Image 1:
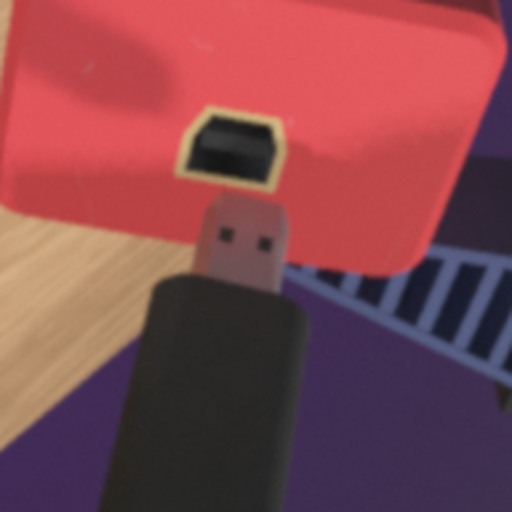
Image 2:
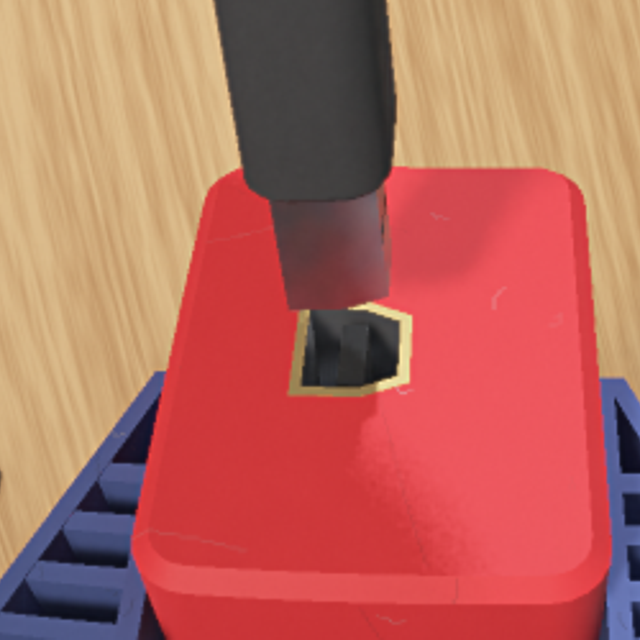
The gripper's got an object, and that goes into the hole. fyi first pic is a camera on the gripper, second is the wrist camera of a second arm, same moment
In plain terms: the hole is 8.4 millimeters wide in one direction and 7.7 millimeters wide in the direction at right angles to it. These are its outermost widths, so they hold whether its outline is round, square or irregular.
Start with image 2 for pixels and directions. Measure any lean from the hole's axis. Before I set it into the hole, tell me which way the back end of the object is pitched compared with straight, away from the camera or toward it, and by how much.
Away from the camera by 7°

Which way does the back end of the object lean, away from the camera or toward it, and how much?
Away from the camera, 7 degrees.

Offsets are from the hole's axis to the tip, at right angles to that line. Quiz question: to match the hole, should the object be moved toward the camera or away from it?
Away from it

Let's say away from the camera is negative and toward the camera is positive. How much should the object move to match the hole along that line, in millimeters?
-1.4 mm

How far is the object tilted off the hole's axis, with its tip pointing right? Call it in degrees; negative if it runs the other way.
2

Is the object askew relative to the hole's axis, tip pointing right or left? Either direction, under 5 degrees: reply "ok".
ok

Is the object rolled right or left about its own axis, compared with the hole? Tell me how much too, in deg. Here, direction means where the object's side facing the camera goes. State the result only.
Right, 1 degree

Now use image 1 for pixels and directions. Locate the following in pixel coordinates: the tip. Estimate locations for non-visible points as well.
(246, 222)

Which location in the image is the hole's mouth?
(233, 148)

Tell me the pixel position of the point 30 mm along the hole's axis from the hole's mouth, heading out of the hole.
(226, 383)

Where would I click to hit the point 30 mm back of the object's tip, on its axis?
(194, 485)

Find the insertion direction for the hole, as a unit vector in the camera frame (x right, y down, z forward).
[0.02, -0.61, 0.79]

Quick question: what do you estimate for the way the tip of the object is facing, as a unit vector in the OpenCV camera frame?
[0.14, -0.62, 0.77]

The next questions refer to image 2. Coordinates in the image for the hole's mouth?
(352, 347)

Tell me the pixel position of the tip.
(342, 276)

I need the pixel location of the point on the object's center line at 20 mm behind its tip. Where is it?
(310, 47)

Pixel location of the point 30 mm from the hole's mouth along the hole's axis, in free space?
(323, 55)

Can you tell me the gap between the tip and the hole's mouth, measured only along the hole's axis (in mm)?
10.1 mm

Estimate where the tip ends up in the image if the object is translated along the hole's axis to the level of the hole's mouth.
(351, 361)

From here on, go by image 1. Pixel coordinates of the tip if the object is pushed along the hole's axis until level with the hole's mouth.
(248, 150)
